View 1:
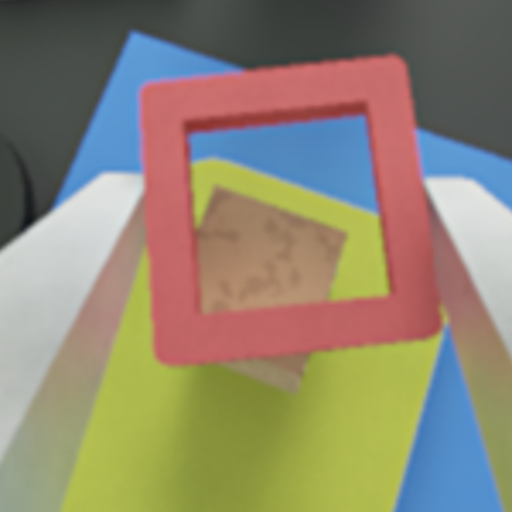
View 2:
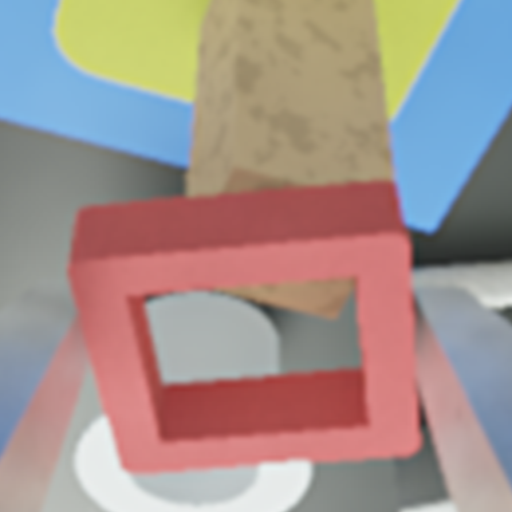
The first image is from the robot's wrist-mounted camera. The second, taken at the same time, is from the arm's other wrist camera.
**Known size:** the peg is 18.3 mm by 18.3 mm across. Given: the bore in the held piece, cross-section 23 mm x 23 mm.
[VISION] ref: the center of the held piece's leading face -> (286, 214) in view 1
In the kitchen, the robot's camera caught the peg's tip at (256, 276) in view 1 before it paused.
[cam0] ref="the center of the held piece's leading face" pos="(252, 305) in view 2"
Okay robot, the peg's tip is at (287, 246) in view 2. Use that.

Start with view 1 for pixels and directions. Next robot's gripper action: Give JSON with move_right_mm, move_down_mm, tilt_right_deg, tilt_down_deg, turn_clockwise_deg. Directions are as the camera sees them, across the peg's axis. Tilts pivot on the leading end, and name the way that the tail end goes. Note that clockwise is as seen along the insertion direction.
{"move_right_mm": -3.8, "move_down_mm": 7.4, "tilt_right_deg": 2, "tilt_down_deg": -3, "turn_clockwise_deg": 25}
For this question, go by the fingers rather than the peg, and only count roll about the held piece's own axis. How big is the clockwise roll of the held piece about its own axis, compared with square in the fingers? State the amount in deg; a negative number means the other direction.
-7
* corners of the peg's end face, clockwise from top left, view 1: (214, 183), (348, 231), (301, 376), (160, 322)
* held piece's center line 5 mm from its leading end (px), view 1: (285, 208)
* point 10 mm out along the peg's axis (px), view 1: (254, 263)
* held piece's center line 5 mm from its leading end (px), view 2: (252, 340)
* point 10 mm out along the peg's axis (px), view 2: (288, 320)
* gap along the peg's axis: 0.0017 m
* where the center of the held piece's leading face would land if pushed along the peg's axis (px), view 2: (252, 293)
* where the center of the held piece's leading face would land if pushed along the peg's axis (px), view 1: (286, 217)
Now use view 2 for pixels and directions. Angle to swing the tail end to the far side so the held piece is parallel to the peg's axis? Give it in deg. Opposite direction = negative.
3
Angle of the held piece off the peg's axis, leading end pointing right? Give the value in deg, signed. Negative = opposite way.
-2
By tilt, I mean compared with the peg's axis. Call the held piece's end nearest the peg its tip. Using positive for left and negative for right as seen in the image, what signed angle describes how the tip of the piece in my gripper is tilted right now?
2°
